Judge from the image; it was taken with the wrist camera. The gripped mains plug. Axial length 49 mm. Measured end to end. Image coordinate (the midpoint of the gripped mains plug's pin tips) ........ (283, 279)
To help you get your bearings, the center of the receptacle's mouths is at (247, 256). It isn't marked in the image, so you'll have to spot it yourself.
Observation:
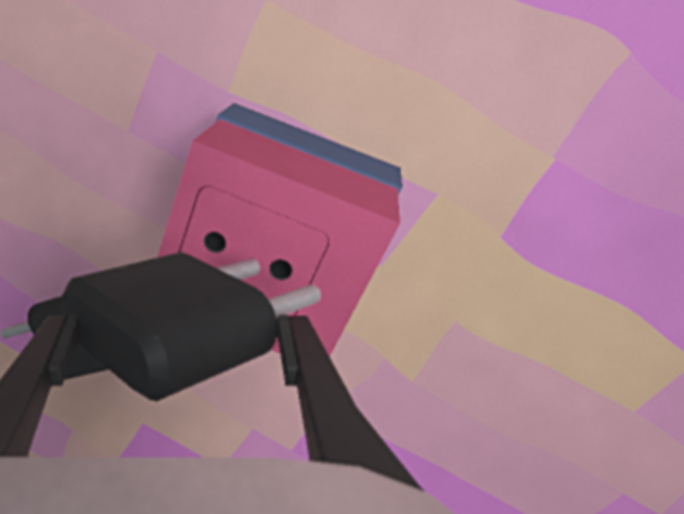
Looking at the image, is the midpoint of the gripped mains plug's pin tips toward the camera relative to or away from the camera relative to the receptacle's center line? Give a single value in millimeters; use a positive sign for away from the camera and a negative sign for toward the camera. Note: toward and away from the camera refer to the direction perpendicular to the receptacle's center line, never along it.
-5.6
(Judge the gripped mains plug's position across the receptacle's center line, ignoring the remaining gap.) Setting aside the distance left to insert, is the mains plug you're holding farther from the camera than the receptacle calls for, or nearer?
Nearer
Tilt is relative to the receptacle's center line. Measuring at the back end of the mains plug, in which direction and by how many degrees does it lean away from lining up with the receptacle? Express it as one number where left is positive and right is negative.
+33.8°
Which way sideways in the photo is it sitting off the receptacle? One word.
right
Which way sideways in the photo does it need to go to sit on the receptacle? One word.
left
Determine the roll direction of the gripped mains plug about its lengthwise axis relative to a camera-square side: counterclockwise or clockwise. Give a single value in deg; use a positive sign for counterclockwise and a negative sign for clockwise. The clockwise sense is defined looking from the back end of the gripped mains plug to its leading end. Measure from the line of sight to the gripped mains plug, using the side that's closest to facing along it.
-33.2
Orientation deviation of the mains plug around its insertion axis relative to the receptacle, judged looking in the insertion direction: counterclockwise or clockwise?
counterclockwise
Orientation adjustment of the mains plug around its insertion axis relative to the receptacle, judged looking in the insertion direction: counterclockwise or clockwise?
clockwise
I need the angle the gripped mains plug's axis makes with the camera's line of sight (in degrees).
44.9
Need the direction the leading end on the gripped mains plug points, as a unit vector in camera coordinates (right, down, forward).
[0.75, -0.19, 0.63]
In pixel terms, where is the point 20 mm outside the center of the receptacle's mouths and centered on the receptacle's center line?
(229, 290)
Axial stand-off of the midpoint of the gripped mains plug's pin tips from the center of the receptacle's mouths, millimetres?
14.6 mm
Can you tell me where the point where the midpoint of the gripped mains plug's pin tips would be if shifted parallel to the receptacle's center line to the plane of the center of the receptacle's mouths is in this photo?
(291, 254)
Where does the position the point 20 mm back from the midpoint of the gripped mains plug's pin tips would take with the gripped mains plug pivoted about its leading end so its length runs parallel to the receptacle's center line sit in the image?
(268, 322)
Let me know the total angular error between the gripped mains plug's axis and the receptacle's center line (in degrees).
34.3
